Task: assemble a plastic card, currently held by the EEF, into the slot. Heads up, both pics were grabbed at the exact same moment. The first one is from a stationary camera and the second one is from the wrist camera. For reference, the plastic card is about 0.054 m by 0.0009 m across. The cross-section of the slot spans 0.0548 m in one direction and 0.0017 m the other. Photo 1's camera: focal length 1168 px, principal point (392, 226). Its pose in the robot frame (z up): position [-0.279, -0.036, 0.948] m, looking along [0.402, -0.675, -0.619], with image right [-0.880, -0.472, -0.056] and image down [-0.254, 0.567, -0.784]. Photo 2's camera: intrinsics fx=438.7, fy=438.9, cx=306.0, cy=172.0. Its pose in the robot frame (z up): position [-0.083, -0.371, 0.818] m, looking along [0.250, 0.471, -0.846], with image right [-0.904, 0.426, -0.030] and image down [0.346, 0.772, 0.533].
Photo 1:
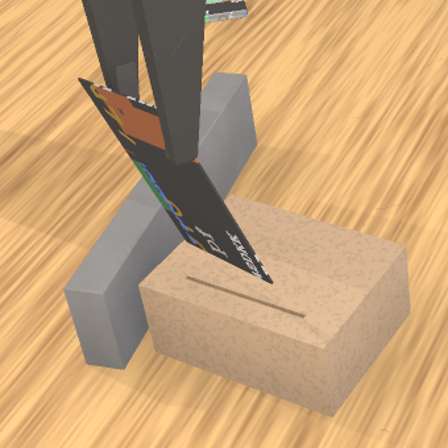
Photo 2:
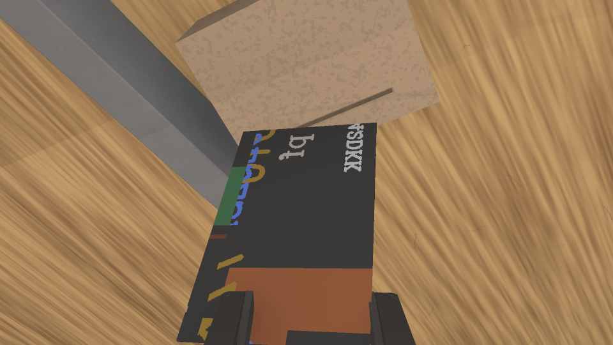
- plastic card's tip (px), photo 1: (228, 262)
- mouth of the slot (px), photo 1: (243, 295)
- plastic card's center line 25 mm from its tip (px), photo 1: (200, 217)
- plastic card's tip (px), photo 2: (307, 127)
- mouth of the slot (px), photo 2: (329, 116)
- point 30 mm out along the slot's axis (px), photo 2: (330, 152)
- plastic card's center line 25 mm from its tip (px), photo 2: (299, 174)
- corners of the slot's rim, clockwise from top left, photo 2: (271, 138), (390, 89), (391, 93), (273, 141)
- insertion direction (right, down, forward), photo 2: [0.03, -0.53, 0.85]
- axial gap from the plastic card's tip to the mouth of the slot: 11.0 mm
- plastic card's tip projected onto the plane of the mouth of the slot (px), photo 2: (308, 115)
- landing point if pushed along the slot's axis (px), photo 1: (232, 283)

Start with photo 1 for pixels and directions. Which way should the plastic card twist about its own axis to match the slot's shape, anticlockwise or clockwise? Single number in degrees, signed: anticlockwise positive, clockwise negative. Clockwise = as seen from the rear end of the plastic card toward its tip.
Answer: 14.8

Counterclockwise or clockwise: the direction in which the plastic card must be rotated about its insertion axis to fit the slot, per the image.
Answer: counterclockwise

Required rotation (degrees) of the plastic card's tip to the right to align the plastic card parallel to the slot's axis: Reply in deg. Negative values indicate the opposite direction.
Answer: -17.1

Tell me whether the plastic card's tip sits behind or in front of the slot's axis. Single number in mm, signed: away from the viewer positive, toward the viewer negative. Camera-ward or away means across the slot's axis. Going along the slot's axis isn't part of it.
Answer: 8.1

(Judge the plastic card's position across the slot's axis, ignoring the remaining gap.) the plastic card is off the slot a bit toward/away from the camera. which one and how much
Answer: away, 8.1 mm

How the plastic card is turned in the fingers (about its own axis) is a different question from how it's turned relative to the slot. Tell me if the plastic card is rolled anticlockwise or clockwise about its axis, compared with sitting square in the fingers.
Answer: anticlockwise

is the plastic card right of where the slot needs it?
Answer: no

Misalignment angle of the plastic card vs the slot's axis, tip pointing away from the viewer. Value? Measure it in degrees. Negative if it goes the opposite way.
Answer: 1.5

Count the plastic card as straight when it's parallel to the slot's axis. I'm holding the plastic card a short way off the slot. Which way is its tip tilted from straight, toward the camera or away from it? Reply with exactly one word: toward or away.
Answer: away
